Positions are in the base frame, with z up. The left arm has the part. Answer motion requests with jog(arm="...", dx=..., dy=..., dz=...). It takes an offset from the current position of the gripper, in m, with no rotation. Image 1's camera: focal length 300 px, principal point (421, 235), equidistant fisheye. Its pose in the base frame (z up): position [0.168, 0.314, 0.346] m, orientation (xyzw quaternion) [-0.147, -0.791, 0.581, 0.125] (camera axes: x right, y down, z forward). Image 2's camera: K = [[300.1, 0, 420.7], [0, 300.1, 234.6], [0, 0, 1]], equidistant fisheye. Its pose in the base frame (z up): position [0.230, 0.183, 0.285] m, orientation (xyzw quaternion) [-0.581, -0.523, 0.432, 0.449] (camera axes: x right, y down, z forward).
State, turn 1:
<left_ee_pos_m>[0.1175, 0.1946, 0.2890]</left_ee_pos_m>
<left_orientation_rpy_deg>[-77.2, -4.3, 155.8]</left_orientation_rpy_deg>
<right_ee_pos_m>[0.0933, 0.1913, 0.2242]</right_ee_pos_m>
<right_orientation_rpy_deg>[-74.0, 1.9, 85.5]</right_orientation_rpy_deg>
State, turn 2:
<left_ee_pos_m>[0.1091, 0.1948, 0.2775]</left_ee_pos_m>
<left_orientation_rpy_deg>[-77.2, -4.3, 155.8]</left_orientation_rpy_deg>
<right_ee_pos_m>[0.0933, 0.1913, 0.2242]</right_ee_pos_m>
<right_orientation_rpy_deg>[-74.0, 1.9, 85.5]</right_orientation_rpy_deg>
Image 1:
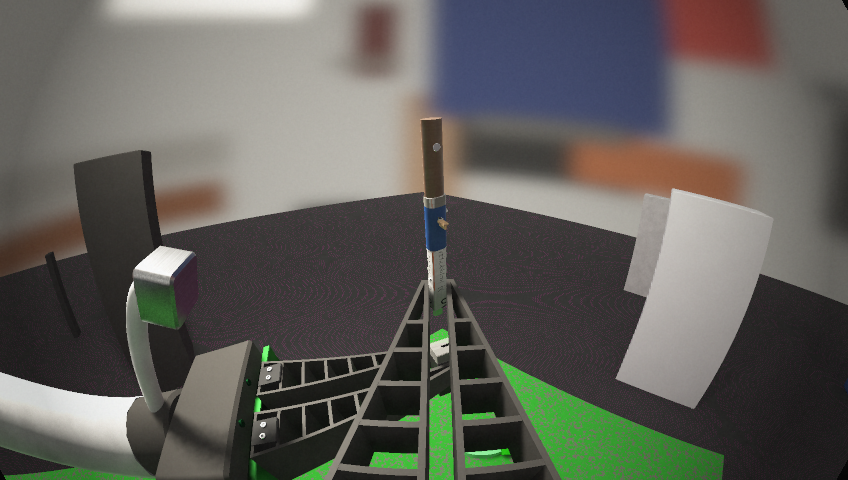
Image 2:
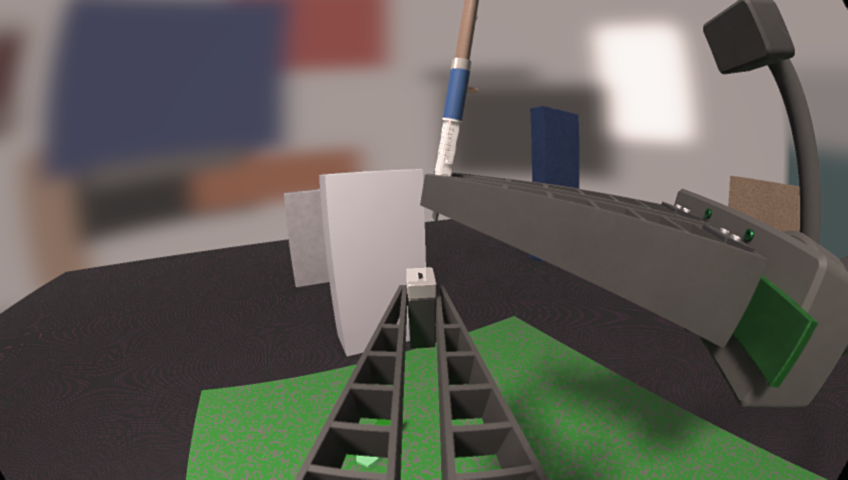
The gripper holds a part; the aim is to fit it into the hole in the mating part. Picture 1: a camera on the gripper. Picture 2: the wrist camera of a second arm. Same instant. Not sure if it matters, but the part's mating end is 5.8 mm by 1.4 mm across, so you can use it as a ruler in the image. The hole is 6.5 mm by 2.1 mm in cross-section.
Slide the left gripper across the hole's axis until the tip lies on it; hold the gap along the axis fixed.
jog(arm="left", dx=-0.0059, dy=-0.0058, dz=0.0008)
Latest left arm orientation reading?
[-77.2, -4.3, 155.8]
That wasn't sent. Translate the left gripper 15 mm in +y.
jog(arm="left", dx=0.0000, dy=0.0150, dz=0.0000)
